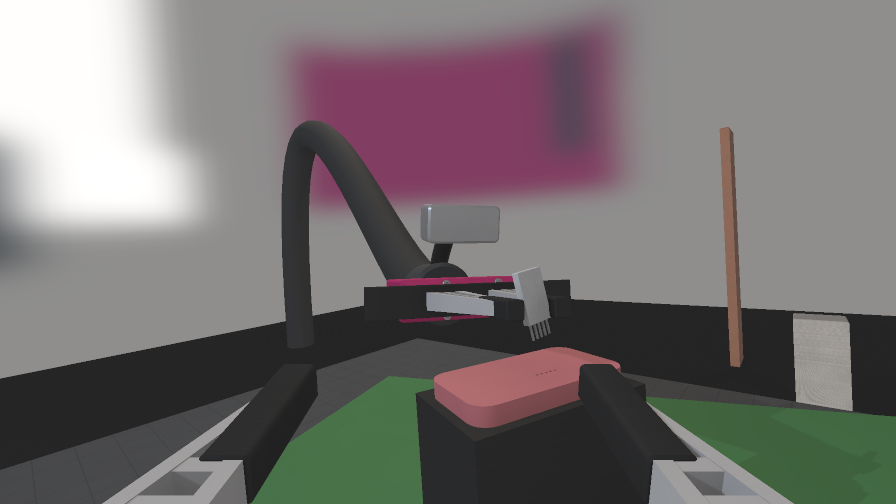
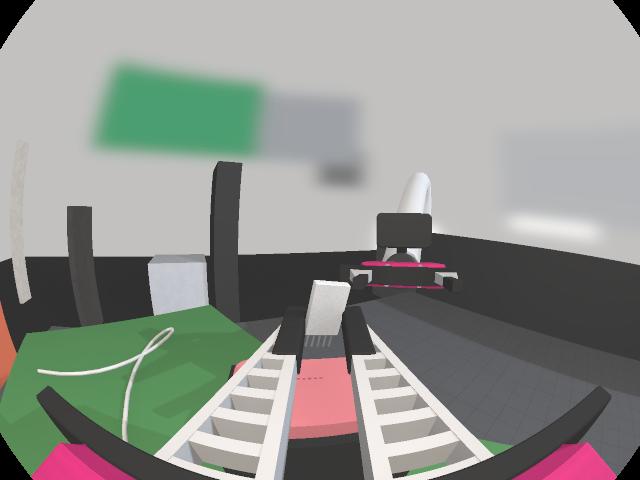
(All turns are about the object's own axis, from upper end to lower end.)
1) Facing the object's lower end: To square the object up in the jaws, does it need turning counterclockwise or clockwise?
counterclockwise

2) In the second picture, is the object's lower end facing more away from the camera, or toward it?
away

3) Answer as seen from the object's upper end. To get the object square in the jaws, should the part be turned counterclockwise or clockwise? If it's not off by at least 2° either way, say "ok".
clockwise

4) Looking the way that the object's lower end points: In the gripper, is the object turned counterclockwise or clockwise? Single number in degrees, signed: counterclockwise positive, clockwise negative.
17
